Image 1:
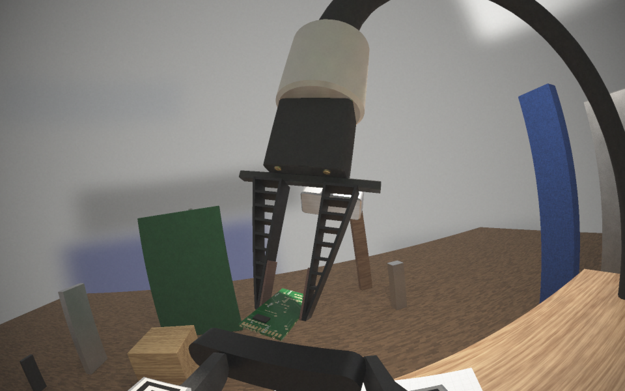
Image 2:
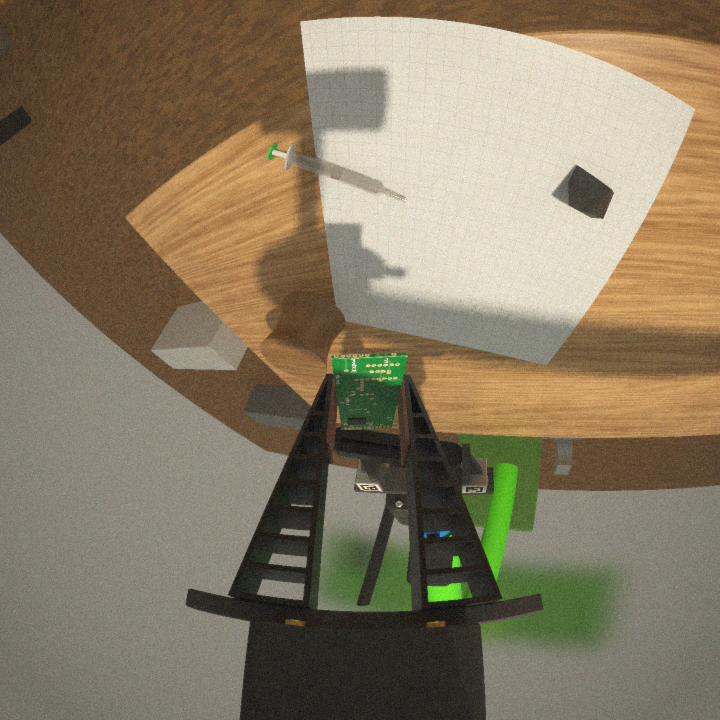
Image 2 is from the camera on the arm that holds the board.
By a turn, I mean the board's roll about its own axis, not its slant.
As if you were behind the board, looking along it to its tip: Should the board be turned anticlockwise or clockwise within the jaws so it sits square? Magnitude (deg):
Clockwise, 4°

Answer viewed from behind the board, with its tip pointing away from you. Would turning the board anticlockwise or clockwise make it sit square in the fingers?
Clockwise
